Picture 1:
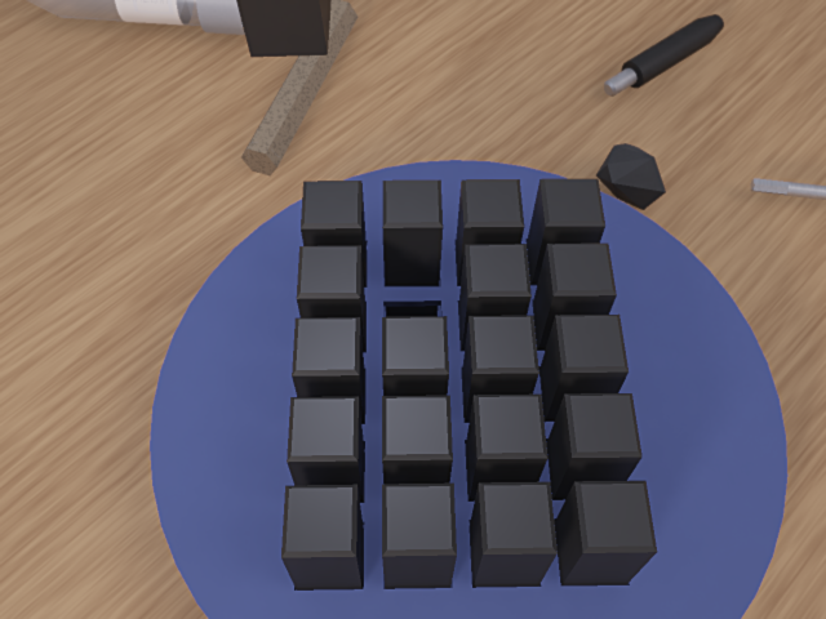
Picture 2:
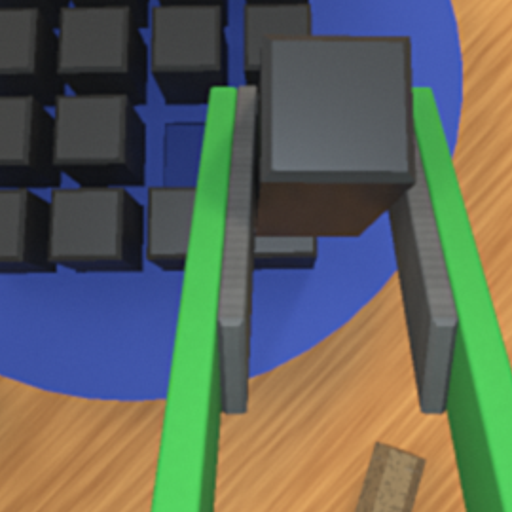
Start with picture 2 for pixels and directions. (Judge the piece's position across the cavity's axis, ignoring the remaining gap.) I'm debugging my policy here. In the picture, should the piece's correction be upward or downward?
Upward

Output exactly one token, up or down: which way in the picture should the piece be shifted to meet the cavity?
up

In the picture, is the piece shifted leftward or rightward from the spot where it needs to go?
It's shifted rightward.

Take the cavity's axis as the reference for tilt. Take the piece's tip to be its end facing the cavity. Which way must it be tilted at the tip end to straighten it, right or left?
right
